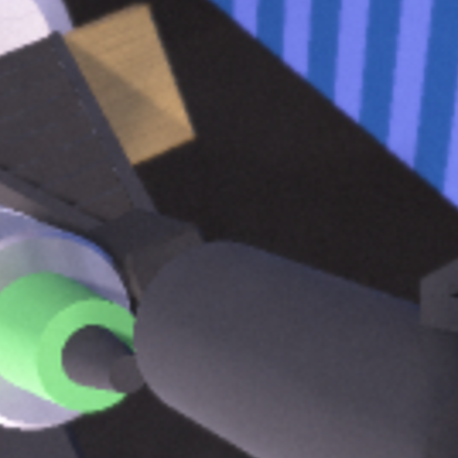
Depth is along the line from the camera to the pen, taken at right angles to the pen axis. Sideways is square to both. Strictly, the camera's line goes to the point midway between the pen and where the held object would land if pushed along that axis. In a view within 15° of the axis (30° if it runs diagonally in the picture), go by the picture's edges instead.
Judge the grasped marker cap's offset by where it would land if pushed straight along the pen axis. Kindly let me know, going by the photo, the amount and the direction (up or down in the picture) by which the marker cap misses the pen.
Up, 6.2 mm

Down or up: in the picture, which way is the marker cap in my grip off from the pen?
up

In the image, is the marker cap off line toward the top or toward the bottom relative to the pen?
Toward the top

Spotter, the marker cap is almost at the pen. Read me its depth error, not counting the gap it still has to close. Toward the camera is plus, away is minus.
-4.5 mm
